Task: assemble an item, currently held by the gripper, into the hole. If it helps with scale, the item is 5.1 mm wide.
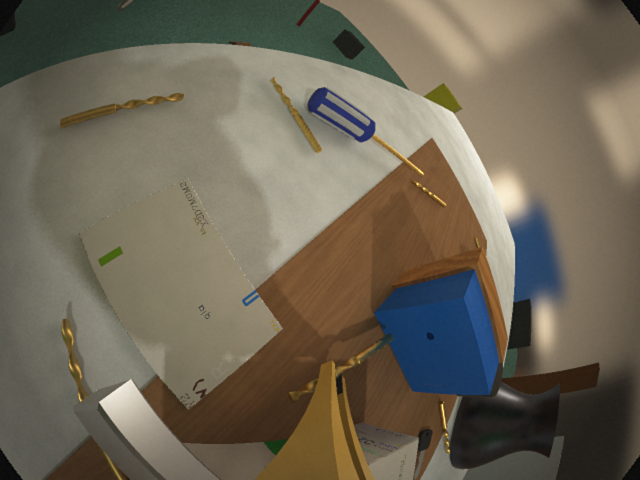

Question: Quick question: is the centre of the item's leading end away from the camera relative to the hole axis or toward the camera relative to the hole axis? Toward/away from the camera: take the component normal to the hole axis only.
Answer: away

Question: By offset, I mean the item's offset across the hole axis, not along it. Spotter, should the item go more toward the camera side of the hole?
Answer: Yes

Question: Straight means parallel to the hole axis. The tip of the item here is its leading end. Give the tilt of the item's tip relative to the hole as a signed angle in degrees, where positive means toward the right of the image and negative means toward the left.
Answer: +9°

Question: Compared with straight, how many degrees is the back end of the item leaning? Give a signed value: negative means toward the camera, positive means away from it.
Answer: -13°

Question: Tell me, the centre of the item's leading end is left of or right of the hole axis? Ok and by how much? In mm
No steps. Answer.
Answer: left, 19 mm

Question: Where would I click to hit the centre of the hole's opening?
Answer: (429, 336)

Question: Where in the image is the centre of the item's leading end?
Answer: (390, 336)

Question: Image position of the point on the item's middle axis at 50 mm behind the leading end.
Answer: (328, 377)

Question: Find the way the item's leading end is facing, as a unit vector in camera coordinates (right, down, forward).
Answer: [0.73, -0.09, 0.67]

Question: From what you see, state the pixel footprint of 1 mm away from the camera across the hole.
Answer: 1.3

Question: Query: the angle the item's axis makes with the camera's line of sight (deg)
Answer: 41°

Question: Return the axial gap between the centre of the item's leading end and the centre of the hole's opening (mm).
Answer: 4 mm

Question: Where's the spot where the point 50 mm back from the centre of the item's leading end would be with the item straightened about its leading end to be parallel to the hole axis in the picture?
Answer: (335, 398)

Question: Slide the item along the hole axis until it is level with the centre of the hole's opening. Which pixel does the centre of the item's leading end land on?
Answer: (393, 332)
